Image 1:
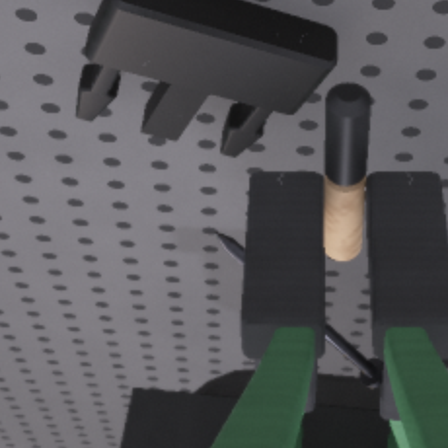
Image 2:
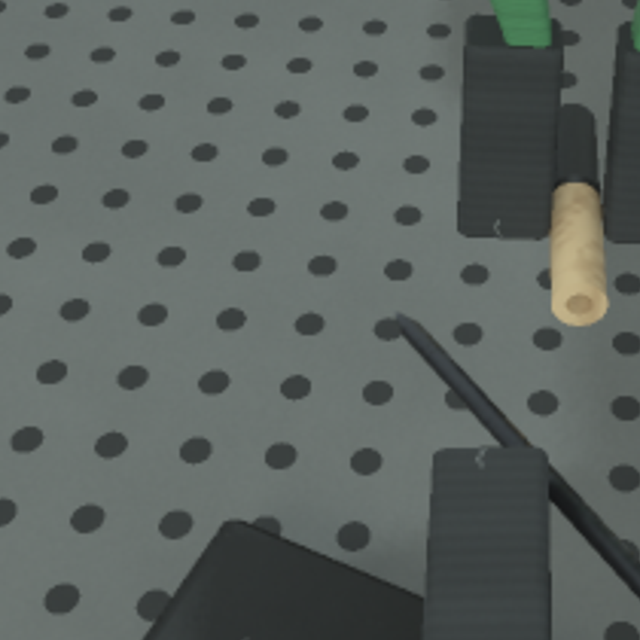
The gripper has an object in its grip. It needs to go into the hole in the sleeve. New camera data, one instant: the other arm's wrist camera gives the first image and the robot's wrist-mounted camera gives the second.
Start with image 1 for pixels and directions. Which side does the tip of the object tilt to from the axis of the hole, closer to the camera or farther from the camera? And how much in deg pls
Farther, 6 degrees

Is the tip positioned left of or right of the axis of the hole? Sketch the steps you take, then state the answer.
Tip at (215, 232), hole at (342, 243)
Gap along the axis ≈ 0.2 mm
Pushed straight in, it lands at (215, 231)
Its miss has a component of 126.0 px left
Scale that way ≈ 7.33 px/mm
Offset = 126.0 / 7.33 = 17.2 mm
=> Left

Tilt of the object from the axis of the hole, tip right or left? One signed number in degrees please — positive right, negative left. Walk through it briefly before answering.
Tip at (215, 232)
30 mm back along its center line: (331, 335)
If it were straight, that would be at (227, 338)
The difference has a component of 104.5 px right
At about 6.45 px/mm, that's 104.5 / 6.45 = 16.2 mm
Its rear end leans asin(16.2 / 30) = 33° that way, so its tip points left
=> -33

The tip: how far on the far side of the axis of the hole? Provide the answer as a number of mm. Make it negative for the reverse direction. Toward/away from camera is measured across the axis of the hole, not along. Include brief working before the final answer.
Image 1: tip at (215, 232), hole at (342, 243)
Image 2: tip at (395, 312), hole at (579, 304)
Let g be the gap along the axis, d the offset away from image 1's camera, and s the offset to the right in image 1
s ≈ -17.2 mm
In image 1 it looks -0.5 mm out along the axis: 0.53 g - 0.84 d - 0.1 s = -0.5
In image 2 it looks 0.1 mm out along the axis: 0.66 g + 0.74 d + 0.12 s = 0.1
Solving: g = 0.2 mm, d = 2.8 mm
=> 2.8
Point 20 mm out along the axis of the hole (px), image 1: (338, 317)
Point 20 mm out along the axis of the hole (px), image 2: (586, 463)
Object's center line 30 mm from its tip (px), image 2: (576, 511)
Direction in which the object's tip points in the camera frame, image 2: [-0.54, -0.45, 0.71]
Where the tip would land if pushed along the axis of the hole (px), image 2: (396, 311)

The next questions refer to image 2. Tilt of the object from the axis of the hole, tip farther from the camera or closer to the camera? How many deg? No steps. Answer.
Farther, 4 degrees

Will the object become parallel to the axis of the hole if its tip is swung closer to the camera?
Yes
